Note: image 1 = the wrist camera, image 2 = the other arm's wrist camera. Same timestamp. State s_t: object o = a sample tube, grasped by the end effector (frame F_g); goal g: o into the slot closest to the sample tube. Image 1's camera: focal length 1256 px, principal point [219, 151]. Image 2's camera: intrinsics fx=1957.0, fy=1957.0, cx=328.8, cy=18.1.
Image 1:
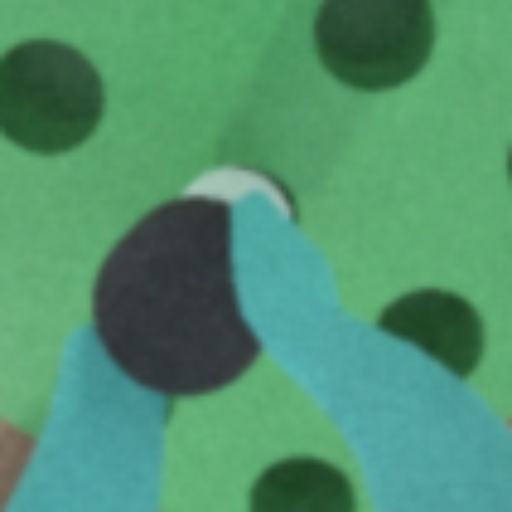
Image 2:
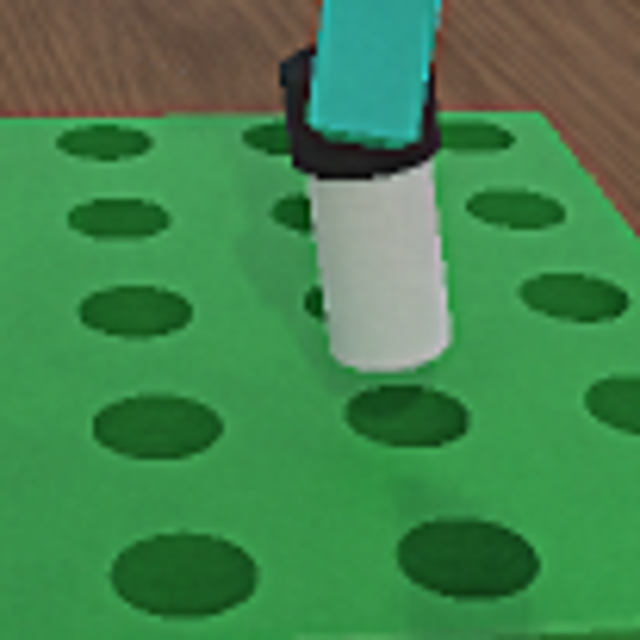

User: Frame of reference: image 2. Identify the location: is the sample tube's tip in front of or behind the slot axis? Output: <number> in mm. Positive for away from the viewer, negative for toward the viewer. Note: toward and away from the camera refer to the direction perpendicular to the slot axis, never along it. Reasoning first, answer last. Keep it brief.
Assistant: Image 2: tip at [391, 347], slot at [407, 415]
Image 1: tip at [233, 226], slot at [241, 222]
Let g be the gap along the axis, d the offset away from image 2's camera, and s the offset to the right in image 2
s ≈ -3.0 mm
In image 2 it looks 9.4 mm out along the axis: 0.87 g + 0.49 d = 9.4
In image 1 it looks 0.6 mm out along the axis: 0.34 g - 0.67 d + 0.66 s = 0.6
Solving: g = 10.1 mm, d = 1.3 mm
So: 1.3
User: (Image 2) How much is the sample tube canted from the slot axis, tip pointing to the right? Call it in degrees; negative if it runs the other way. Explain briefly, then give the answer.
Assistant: Tip at [391, 347]
30 mm back along its center line: [366, 154]
If it were straight, that would be at [404, 154]
The difference has a component of 37.7 px to the left
At about 7.15 px/mm, that's 37.7 / 7.15 = 5.3 mm
Its rear end leans asin(5.3 / 30) = 10° that way, so its tip points to the right
So: 10
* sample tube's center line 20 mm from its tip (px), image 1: [212, 258]
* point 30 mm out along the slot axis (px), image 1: [237, 299]
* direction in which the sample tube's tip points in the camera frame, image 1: [0.15, -0.16, 0.98]
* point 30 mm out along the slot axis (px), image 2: [420, 226]
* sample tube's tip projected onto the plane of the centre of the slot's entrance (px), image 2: [386, 409]
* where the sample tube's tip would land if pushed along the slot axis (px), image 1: [235, 203]
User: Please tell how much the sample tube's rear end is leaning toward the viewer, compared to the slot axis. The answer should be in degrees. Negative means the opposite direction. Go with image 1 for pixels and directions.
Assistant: 7
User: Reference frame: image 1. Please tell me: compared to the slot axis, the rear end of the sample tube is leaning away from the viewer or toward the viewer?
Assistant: toward
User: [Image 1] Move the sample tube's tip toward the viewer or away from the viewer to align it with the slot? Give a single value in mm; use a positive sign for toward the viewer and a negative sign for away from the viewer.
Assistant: -3.0
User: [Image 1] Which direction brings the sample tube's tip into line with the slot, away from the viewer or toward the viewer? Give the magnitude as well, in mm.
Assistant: away, 3.0 mm
